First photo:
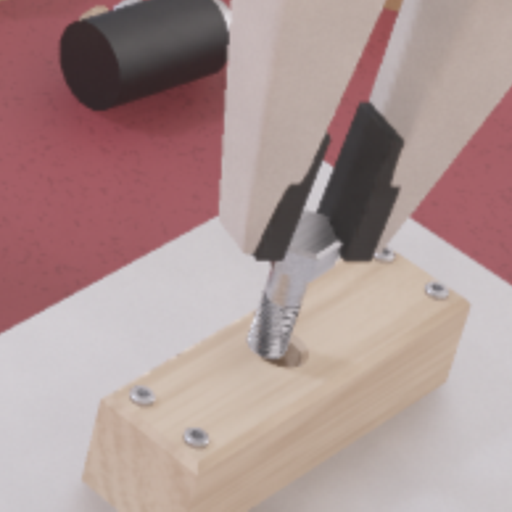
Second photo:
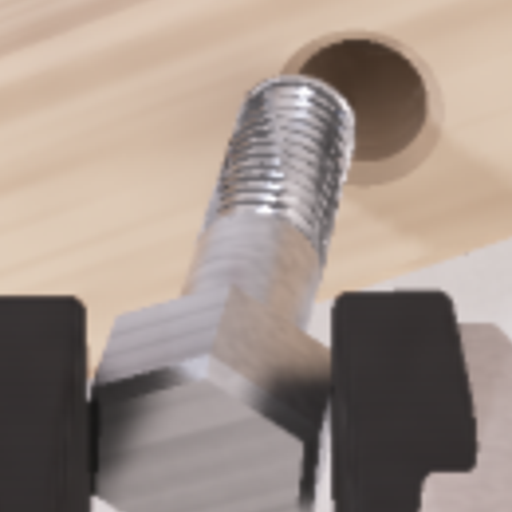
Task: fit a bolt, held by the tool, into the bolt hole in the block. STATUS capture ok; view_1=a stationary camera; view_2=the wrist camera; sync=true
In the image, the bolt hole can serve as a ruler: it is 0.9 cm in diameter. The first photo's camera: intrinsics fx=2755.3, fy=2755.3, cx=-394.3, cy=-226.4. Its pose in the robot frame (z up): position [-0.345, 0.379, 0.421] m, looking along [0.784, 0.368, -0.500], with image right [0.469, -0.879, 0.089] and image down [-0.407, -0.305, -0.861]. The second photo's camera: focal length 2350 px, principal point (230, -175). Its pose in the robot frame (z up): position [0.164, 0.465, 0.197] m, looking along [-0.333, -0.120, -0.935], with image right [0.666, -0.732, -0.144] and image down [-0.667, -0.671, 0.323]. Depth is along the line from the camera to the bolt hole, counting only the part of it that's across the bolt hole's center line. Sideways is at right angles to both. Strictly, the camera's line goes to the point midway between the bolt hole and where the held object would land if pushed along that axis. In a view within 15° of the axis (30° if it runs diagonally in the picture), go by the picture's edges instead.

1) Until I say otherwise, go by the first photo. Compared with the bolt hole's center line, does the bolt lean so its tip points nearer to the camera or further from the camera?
further

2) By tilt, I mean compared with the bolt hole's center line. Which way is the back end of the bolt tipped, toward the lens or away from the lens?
Toward the lens

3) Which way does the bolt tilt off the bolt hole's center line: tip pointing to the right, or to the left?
left

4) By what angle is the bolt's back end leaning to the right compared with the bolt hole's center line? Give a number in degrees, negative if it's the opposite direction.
2

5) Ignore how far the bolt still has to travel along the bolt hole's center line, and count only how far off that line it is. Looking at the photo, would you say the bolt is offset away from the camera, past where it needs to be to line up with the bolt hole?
No

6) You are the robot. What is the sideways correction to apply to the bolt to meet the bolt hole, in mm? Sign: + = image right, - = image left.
+2.8 mm

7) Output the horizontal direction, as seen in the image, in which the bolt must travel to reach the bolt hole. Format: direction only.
right

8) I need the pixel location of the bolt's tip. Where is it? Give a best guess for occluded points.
(266, 345)

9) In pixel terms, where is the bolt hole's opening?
(280, 348)

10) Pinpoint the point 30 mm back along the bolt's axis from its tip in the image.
(301, 242)

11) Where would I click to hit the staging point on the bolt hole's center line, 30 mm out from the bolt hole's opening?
(313, 232)

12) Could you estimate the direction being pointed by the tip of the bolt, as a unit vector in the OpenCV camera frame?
[-0.08, 0.79, 0.61]

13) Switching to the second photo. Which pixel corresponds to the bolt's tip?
(298, 122)

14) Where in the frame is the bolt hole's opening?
(358, 109)

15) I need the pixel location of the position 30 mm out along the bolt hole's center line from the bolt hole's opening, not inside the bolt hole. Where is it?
(306, 351)

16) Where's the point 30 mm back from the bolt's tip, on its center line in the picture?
(211, 426)

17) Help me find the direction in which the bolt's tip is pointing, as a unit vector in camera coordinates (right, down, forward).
[0.18, -0.44, 0.88]

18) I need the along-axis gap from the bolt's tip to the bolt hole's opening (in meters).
0.0017 m

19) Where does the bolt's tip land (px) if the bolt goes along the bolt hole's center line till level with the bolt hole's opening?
(301, 110)

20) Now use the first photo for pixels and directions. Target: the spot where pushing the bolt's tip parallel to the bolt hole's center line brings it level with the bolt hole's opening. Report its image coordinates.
(264, 351)

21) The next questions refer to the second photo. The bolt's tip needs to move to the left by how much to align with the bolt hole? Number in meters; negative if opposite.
-0.0036

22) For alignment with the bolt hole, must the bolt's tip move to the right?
yes
